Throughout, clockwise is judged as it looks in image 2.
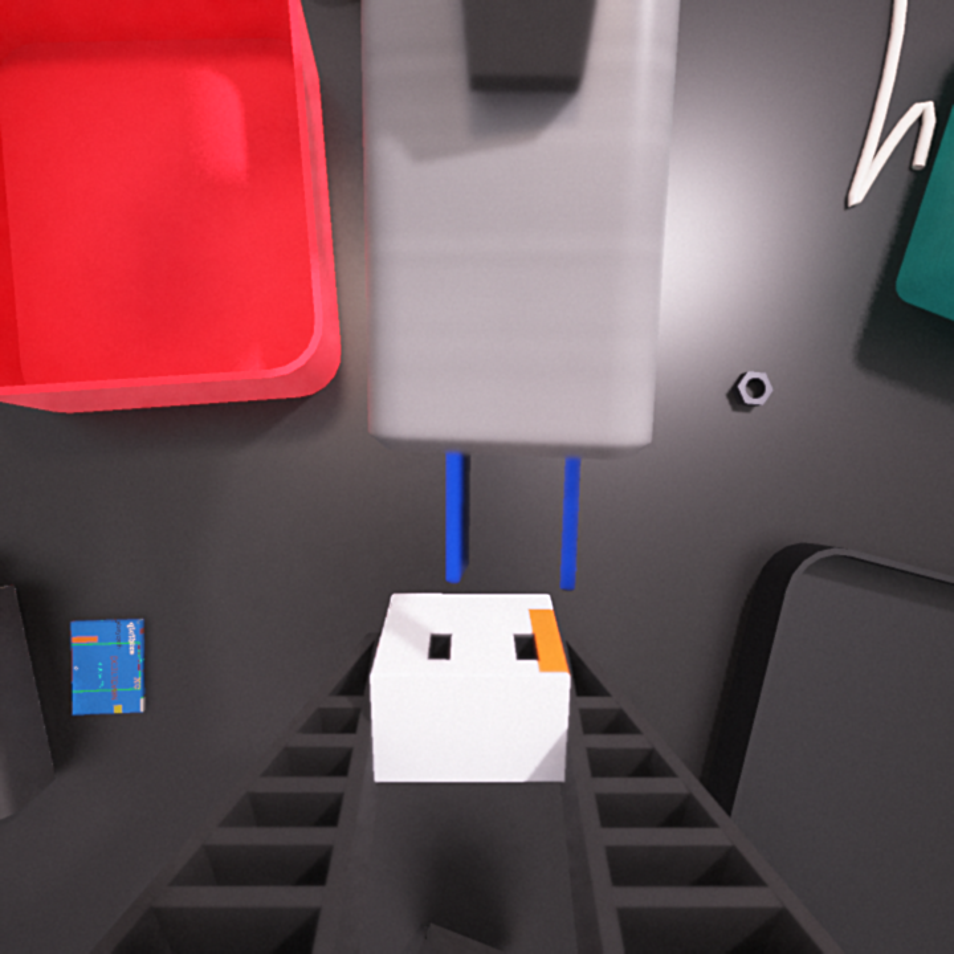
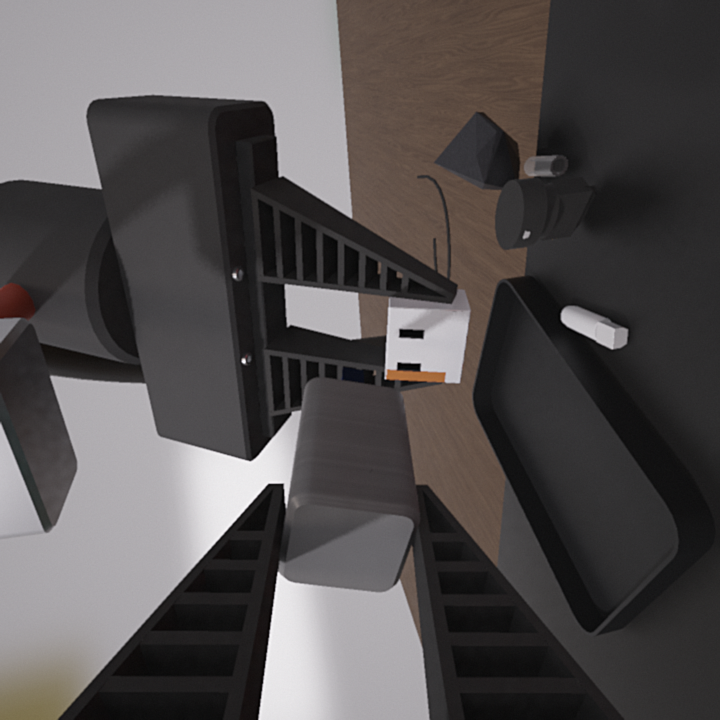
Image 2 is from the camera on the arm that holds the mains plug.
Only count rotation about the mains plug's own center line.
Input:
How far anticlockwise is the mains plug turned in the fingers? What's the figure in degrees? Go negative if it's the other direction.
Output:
-9

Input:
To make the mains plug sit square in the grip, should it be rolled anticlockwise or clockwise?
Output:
Anticlockwise
